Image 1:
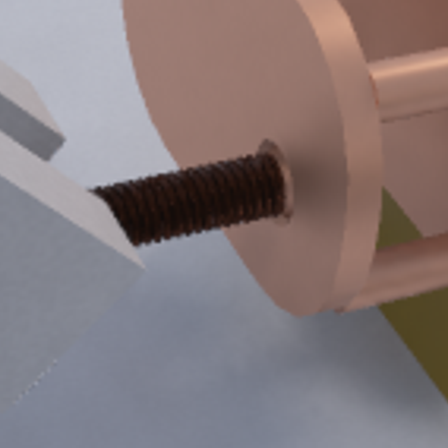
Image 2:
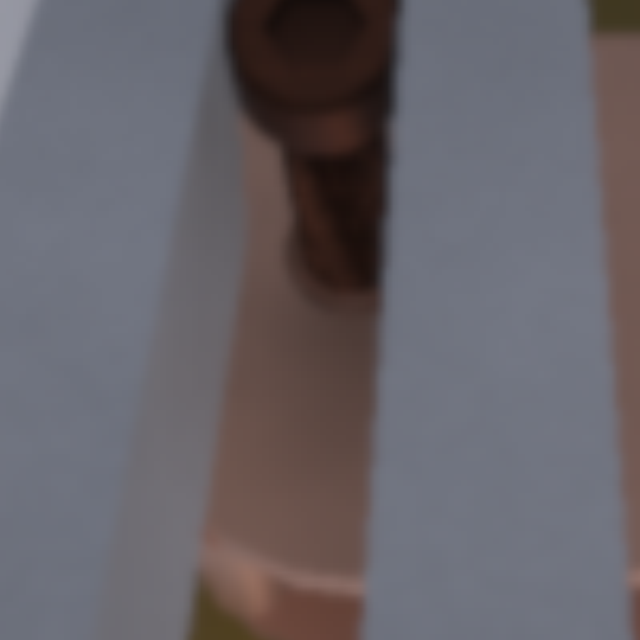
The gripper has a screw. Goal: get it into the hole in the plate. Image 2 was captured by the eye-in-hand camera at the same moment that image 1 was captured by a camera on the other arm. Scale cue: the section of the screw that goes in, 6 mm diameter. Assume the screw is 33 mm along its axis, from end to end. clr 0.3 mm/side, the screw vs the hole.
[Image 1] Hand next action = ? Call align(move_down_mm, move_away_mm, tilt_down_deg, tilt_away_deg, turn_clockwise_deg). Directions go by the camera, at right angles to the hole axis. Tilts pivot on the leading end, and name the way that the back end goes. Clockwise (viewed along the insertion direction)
align(0.0, 0.0, 0, 0, 0)
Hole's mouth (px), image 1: (274, 183)
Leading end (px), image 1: (273, 183)
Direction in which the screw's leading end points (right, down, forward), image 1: [0.90, -0.26, 0.36]
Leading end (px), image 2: (352, 247)
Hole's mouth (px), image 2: (352, 248)
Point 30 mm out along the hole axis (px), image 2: (318, 47)
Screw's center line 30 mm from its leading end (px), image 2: (318, 46)
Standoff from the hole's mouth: 0.2 mm
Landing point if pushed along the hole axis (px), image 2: (352, 248)
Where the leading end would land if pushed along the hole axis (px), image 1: (274, 183)
